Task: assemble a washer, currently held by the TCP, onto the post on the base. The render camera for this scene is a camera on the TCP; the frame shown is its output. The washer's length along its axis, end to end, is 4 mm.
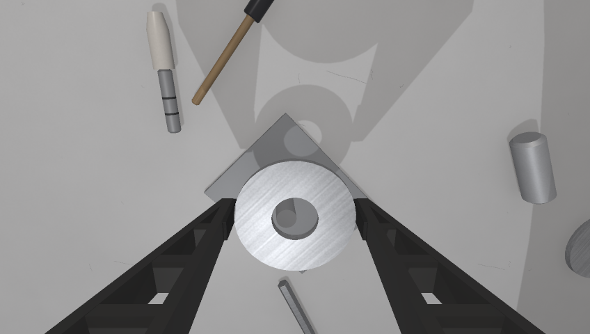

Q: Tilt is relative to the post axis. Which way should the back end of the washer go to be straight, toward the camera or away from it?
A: Away from the camera, by 2°.
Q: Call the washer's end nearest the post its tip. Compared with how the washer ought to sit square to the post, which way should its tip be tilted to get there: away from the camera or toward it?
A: Toward it
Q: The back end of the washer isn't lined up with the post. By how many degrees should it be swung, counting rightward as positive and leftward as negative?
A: +5°
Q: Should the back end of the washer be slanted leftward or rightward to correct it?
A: It should be slanted rightward.
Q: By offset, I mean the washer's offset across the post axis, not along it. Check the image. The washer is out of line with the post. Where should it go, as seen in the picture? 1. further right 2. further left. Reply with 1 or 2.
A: 2
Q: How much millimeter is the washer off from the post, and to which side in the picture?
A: 4.0 mm to the right
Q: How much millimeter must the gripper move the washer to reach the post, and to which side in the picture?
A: 4.0 mm to the left
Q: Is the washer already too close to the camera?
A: Yes
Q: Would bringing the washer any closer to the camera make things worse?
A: Yes
